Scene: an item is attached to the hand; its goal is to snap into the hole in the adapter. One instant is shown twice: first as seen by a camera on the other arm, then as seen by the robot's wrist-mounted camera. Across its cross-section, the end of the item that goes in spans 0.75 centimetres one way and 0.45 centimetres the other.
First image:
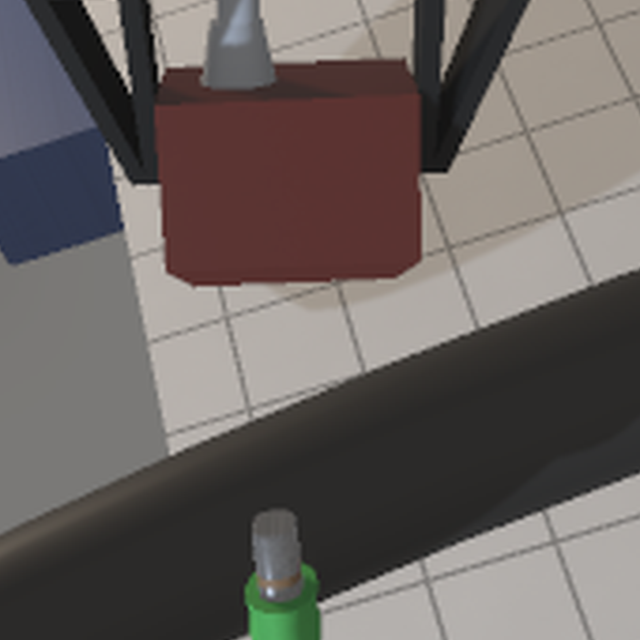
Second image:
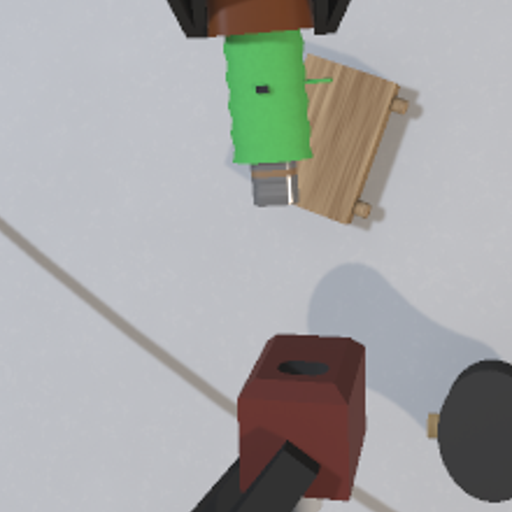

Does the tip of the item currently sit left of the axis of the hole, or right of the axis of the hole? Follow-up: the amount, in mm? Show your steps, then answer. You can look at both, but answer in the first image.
Leading end at [273, 523], hole at [248, 262]
Gap along the axis ≈ 27.5 mm
Pushed straight in, it lands at [261, 274]
Its miss has a component of 12.5 px right
Scale that way ≈ 9.94 px/mm
Offset = 12.5 / 9.94 = 1.3 mm
Answer: 1.3 mm right

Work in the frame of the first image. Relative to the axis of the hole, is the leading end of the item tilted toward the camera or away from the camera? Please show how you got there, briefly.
Leading end at [273, 523]
10 mm back along its center line: [284, 610]
If it were straight, that would be at [277, 607]
The difference has a component of 3.4 px toward the camera
At about 4.67 px/mm, that's 3.4 / 4.67 = 0.7 mm
Its rear end leans asin(0.7 / 10) = 4° that way, so its leading end points away from the camera
Answer: away

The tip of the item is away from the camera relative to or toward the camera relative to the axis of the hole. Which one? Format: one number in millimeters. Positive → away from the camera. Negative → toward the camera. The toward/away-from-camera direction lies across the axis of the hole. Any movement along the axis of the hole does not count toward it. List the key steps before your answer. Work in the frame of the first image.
The first image: leading end at [273, 523], hole at [248, 262]
The second image: leading end at [276, 203], hole at [303, 367]
Let g be the gap along the axis, d the offset away from the first image's camera, and s the offset to the right in the first image
s ≈ 1.3 mm
In the first image it looks 27.4 mm out along the axis: 0.95 g - 0.3 d = 27.4
In the second image it looks -3.7 mm across the axis (right is positive): 0.98 d + 0.2 s = -3.7
Solving: g = 27.6 mm, d = -4.0 mm
Answer: -4.0

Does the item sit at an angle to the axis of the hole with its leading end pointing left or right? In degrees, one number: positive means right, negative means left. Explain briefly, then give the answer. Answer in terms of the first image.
Leading end at [273, 523]
10 mm back along its center line: [284, 610]
If it were straight, that would be at [277, 607]
The difference has a component of 6.5 px right
At about 9.38 px/mm, that's 6.5 / 9.38 = 0.7 mm
Its rear end leans asin(0.7 / 10) = 4° that way, so its leading end points left
Answer: -4
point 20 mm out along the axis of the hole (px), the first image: [257, 442]
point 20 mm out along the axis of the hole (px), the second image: [300, 251]
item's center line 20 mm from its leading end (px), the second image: [266, 81]
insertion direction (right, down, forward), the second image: [0.03, 0.99, 0.17]
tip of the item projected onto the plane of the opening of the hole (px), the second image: [281, 363]

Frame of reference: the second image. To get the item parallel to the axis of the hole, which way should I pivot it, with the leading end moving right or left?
left
